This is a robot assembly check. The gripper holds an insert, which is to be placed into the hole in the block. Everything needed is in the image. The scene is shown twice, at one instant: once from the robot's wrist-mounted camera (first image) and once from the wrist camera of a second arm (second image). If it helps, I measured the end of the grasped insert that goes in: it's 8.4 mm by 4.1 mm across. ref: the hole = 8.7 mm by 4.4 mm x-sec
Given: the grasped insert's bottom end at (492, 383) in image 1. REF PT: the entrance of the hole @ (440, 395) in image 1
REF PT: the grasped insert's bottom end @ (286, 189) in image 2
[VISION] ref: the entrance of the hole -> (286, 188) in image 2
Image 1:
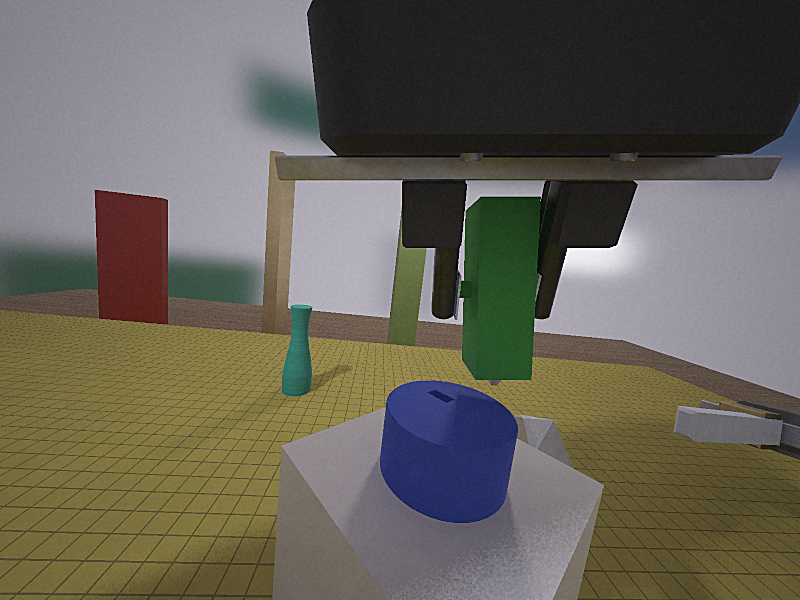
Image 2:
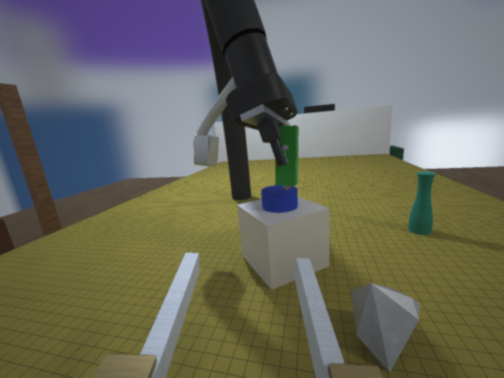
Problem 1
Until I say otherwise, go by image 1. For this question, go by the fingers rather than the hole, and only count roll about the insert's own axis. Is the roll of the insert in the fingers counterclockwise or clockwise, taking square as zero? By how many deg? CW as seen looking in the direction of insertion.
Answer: 0°
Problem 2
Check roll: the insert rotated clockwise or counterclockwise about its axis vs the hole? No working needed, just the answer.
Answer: Clockwise
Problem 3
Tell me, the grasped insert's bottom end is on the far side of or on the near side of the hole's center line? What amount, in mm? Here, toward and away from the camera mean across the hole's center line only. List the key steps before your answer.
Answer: Image 1: tip at (492, 383), hole at (440, 395)
Image 2: tip at (286, 189), hole at (286, 188)
Let g be the gap along the axis, d the offset away from image 1's camera, and s the offset to the right in image 1
s ≈ 18.1 mm
In image 1 it looks 8.2 mm out along the axis: 0.9 g + 0.43 d - 0.04 s = 8.2
In image 2 it looks 0.9 mm across the axis (right is positive): 0.89 d - 0.46 s = 0.9
Solving: g = 5.0 mm, d = 10.4 mm
Answer: Far side, 10.4 mm
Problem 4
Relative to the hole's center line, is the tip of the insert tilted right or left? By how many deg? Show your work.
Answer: Tip at (492, 383)
50 mm back along its center line: (497, 253)
If it were straight, that would be at (514, 253)
The difference has a component of 16.7 px left
At about 2.89 px/mm, that's 16.7 / 2.89 = 5.8 mm
Its tail end leans asin(5.8 / 50) = 7° that way, so its tip points right
Answer: Right, 7°
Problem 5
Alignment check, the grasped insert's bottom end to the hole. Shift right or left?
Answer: Left
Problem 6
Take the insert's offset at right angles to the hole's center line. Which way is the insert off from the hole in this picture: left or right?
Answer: right
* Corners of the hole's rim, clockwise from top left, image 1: (428, 392), (435, 389), (453, 399), (446, 402)
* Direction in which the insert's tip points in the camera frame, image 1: [0.00, 0.99, 0.10]
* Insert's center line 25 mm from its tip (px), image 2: (287, 166)
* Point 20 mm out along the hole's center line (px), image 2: (285, 172)
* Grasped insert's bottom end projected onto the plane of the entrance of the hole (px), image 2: (287, 193)
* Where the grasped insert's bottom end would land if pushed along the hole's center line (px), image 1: (490, 395)
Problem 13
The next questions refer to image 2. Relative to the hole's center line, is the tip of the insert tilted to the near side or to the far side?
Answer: Near side
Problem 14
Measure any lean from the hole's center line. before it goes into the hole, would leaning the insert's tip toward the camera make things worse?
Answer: yes
